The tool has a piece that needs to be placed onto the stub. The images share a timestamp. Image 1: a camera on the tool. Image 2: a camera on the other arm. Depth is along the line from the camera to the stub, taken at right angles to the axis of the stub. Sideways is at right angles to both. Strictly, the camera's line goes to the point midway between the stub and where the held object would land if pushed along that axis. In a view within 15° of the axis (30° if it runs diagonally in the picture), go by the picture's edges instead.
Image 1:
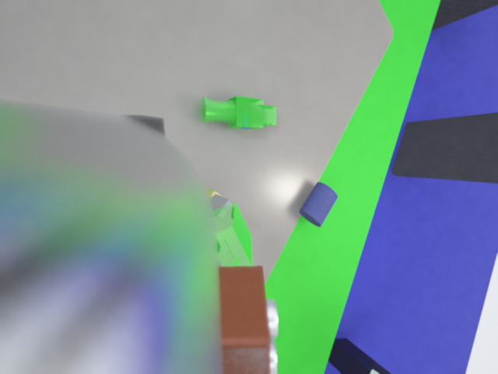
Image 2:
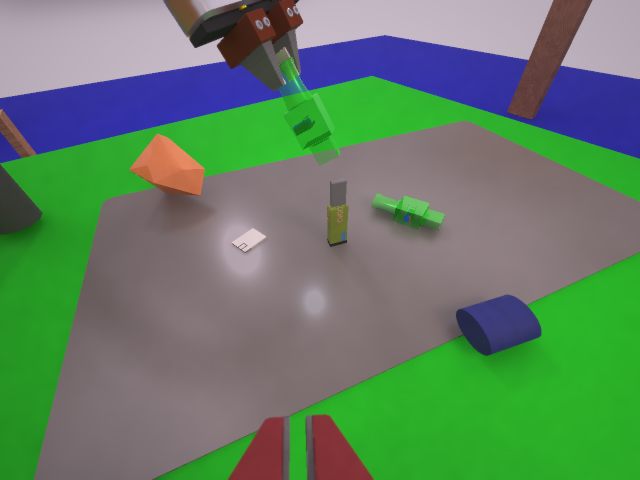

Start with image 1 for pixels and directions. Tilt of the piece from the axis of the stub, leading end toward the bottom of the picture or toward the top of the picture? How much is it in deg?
20 degrees up
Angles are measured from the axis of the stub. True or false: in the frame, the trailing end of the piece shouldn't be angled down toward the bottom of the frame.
True
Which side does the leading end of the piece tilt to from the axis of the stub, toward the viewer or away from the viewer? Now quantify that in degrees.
22 degrees away
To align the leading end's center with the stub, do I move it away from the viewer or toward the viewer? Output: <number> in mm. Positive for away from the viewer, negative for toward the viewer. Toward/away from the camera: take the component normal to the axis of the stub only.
9.1
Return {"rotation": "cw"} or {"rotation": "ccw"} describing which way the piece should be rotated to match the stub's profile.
{"rotation": "ccw"}
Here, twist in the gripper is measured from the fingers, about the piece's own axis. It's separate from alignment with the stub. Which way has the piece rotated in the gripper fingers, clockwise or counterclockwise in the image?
Counterclockwise
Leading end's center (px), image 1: [223, 215]
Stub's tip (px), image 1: [226, 210]
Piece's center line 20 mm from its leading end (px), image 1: [219, 228]
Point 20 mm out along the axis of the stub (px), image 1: [238, 216]
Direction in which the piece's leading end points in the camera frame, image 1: [-0.01, -0.23, 0.97]
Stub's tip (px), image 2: [338, 180]
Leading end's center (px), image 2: [329, 159]
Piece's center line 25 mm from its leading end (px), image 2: [316, 134]
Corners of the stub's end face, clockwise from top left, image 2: [331, 180], [344, 178], [345, 179], [332, 182]
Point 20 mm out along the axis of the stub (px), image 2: [338, 160]
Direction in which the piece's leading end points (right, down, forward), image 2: [0.49, 0.74, 0.46]
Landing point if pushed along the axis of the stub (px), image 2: [329, 176]
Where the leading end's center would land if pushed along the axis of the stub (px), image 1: [212, 209]
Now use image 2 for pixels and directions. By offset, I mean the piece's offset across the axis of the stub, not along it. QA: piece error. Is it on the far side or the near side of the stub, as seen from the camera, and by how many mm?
Far side, 6.2 mm
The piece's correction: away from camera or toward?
Toward the camera.
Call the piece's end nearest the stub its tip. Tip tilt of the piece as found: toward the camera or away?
As found, the tip is tilted 10° toward the camera.
